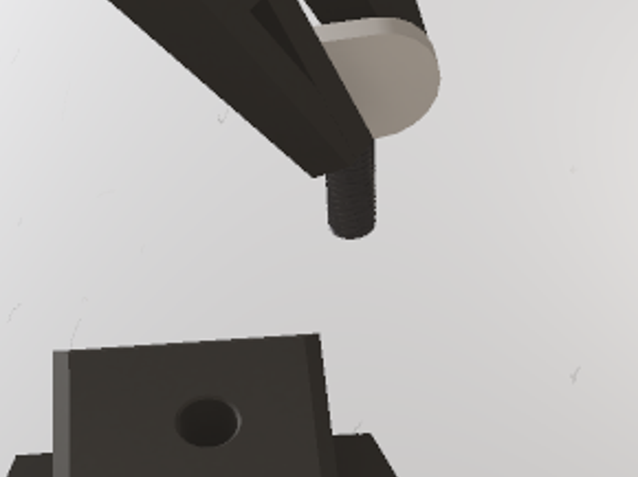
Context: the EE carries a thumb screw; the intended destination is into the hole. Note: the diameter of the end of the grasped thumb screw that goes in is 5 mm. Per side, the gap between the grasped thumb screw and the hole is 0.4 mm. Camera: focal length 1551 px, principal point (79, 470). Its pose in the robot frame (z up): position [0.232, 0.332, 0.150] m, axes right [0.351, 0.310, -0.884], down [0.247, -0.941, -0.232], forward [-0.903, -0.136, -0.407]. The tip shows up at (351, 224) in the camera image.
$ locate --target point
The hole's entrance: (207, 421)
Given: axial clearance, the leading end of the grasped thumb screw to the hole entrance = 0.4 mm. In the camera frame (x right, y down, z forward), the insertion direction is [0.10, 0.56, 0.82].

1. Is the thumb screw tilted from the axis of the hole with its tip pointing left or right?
right
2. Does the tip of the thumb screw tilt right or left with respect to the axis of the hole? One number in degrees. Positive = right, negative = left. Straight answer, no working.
4
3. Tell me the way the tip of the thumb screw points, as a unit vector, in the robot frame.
[-0.47, -0.66, -0.59]
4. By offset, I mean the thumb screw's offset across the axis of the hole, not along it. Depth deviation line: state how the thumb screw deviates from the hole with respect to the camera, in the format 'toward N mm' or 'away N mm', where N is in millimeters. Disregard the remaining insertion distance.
away 25.1 mm
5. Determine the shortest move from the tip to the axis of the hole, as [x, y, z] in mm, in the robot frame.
[10.5, -22.6, 14.3]
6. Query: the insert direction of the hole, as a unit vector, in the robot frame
[-0.57, -0.61, -0.55]
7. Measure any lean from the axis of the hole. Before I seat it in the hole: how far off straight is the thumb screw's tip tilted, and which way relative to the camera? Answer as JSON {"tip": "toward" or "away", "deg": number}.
{"tip": "toward", "deg": 6}
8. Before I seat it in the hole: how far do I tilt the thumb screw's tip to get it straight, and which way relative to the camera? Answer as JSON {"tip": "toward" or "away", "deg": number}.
{"tip": "away", "deg": 6}
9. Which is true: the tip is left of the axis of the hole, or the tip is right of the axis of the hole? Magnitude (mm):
right, 13.9 mm
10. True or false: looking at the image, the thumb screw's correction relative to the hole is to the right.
False
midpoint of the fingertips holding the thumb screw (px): (375, 120)
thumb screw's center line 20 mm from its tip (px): (347, 62)
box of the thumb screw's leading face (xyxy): [328, 209, 375, 240]
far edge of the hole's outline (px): (208, 397)
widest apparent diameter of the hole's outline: 60 px
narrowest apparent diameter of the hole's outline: 48 px
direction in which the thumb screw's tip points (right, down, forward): [0.15, 0.64, 0.75]
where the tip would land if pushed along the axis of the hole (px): (351, 227)
